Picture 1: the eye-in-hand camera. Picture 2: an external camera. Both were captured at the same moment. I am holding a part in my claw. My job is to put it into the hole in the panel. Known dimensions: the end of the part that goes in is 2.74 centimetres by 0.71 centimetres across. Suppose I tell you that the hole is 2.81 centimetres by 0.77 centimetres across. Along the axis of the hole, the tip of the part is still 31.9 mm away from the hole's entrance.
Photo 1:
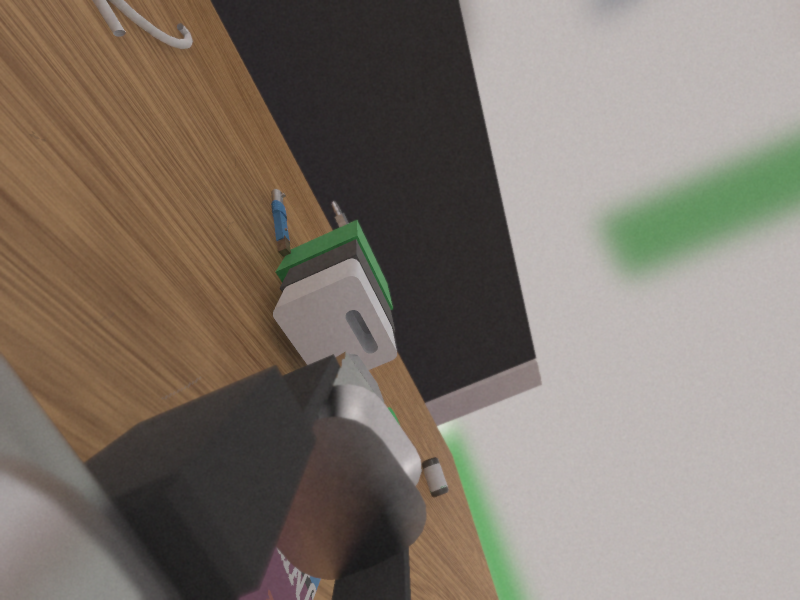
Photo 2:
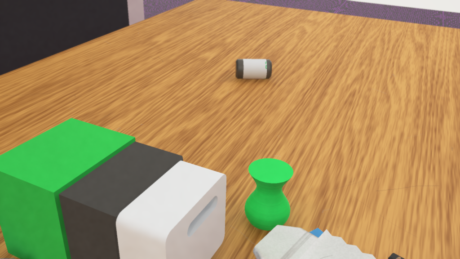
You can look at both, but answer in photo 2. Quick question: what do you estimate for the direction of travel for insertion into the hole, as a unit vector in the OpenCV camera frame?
[-0.89, -0.24, 0.39]

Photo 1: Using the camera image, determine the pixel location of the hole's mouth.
[362, 332]

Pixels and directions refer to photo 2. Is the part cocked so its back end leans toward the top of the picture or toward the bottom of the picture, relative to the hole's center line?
Down

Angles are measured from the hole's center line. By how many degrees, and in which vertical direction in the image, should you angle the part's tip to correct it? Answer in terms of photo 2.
11.0° down

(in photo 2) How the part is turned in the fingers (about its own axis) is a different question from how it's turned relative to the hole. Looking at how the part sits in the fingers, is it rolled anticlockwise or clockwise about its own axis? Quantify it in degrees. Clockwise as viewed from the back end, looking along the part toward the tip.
8.2 deg anticlockwise

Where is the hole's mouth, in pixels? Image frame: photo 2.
[203, 215]

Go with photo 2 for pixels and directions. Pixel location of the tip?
[266, 238]

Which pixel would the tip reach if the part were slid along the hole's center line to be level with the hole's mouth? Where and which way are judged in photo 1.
[361, 332]

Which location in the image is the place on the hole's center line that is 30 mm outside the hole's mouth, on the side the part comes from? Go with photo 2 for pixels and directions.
[262, 237]

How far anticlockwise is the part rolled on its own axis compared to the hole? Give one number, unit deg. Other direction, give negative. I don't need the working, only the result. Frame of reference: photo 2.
+8.2

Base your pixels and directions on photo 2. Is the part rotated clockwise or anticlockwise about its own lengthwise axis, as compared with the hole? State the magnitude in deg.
8.2 deg anticlockwise

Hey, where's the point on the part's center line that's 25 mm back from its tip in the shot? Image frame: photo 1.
[356, 404]

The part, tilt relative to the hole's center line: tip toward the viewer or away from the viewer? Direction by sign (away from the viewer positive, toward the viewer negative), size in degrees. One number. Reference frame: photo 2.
+11.4

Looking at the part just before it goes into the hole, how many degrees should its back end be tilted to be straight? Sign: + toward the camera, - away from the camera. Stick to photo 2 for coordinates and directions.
-11.4°

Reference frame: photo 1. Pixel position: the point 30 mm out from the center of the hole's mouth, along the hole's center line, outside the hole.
[363, 370]

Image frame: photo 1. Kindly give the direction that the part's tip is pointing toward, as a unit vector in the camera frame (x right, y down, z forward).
[-0.02, -0.20, 0.98]

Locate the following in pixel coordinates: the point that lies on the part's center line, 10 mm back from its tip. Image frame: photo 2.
[285, 250]

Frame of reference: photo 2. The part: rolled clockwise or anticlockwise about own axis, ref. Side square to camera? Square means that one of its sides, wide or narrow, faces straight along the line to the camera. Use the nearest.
Clockwise

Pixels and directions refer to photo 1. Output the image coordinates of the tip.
[363, 372]

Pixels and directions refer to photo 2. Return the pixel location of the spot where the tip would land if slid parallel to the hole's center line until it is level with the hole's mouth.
[203, 215]

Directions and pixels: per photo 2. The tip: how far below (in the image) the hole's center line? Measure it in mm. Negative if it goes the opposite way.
0
